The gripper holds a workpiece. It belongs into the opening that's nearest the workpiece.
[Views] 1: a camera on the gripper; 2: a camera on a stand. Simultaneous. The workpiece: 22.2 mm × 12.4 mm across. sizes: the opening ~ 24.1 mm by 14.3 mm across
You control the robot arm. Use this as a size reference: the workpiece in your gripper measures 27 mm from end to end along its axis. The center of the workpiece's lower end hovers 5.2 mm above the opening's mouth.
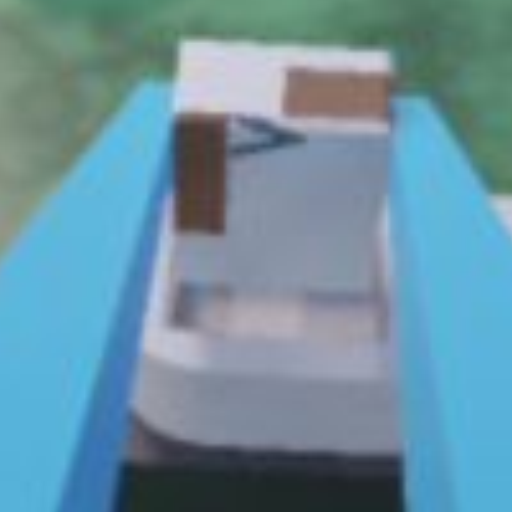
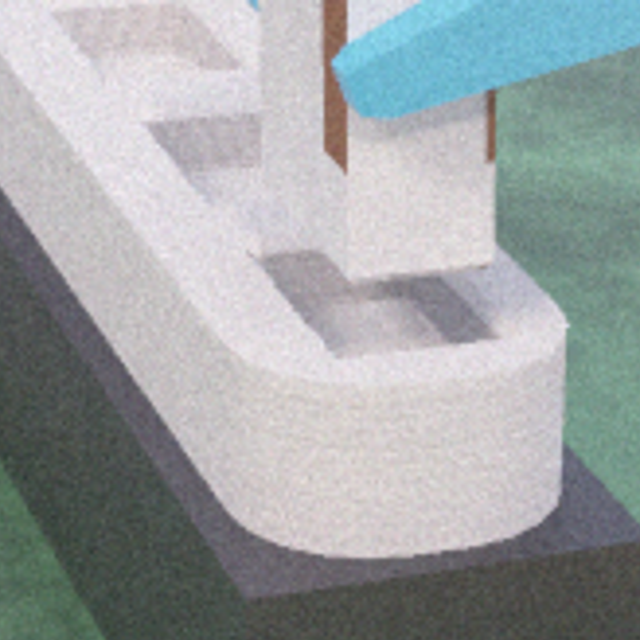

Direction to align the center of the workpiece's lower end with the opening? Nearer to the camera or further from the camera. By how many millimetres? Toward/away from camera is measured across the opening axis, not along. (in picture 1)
nearer, 0.5 mm
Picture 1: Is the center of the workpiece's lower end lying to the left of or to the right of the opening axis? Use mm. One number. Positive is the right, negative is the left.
-0.8
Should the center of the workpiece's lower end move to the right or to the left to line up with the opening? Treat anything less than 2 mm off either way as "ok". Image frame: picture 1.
ok
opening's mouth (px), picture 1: x=278, y=283
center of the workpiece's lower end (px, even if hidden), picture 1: x=274, y=251
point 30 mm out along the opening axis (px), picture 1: x=290, y=98
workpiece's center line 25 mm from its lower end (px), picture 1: x=284, y=94
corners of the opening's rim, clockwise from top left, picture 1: x=181, y=232, x=381, y=243, x=382, y=336, x=170, y=324
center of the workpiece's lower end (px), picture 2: x=374, y=232
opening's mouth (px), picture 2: x=376, y=287
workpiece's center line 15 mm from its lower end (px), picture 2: x=374, y=54
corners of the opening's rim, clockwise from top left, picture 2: x=251, y=243, x=407, y=227, x=507, y=333, x=343, y=352
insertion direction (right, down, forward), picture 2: [-0.07, 0.83, 0.56]
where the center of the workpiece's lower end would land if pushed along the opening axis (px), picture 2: x=374, y=291
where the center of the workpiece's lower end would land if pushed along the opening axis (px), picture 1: x=272, y=280
